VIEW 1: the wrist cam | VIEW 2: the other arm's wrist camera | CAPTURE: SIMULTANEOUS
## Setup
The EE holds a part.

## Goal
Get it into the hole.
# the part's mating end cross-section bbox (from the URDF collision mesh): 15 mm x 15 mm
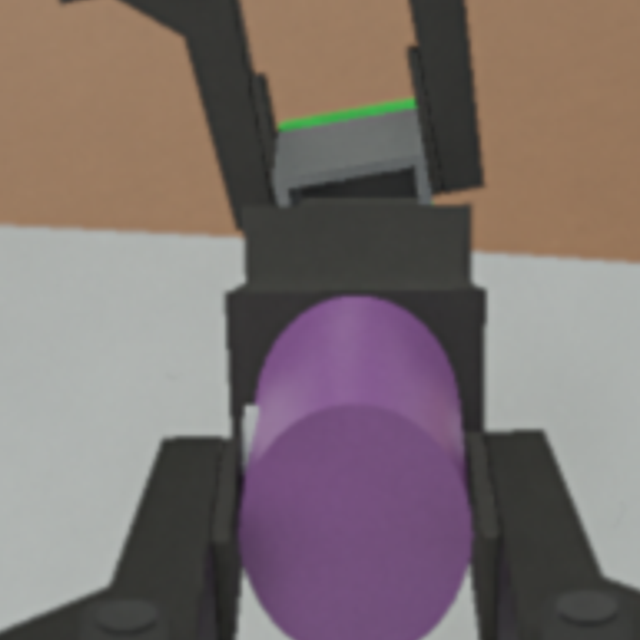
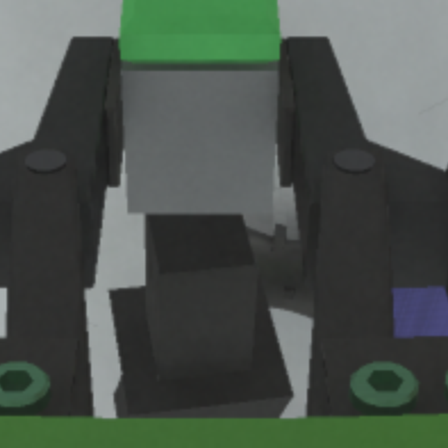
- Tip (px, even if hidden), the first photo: (360, 251)
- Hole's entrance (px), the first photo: (361, 237)
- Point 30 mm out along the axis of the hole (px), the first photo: (365, 317)
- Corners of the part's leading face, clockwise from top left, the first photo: (303, 199), (415, 198), (415, 302), (306, 303)
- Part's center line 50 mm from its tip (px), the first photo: (357, 410)
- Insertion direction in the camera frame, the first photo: [-0.01, -0.43, 0.90]
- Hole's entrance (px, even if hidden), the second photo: (199, 166)
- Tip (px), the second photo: (200, 236)
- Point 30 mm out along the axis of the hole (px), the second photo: (199, 309)
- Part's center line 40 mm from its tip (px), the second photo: (196, 404)
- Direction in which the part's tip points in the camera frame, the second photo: [0.02, -0.81, -0.58]
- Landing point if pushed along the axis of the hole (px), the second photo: (200, 176)
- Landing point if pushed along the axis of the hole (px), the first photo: (359, 222)
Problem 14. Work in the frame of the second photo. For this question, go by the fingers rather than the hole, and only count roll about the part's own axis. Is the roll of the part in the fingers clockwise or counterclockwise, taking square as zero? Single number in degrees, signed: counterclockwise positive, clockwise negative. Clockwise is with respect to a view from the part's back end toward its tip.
0.0
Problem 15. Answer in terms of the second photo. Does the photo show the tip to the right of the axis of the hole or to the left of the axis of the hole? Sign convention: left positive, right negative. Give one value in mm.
0
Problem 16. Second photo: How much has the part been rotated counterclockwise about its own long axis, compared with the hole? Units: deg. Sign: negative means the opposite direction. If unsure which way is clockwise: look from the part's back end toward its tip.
-9.5
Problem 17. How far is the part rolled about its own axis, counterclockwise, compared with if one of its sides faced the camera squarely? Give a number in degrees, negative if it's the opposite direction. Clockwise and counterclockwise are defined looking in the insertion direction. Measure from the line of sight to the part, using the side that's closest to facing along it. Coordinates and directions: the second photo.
-10.4
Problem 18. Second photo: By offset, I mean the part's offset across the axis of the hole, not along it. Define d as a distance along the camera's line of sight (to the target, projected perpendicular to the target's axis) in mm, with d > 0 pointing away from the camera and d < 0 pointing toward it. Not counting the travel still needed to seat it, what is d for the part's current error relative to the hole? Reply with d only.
-2
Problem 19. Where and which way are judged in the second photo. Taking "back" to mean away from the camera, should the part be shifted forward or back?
back
